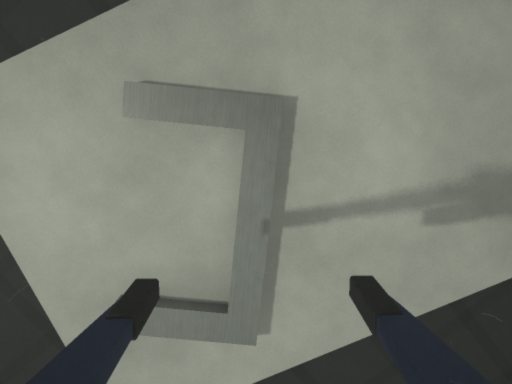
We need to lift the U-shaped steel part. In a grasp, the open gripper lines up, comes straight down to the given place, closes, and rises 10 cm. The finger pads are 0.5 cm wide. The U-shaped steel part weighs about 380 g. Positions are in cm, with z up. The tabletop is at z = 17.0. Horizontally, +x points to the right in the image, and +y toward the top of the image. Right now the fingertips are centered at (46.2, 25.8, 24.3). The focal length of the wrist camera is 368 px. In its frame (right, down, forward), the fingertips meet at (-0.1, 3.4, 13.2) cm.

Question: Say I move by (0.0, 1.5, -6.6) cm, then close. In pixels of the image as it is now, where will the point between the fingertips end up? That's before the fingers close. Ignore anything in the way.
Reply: (253, 208)

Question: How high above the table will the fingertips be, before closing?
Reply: 0.7 cm

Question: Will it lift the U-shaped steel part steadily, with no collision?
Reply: Yes
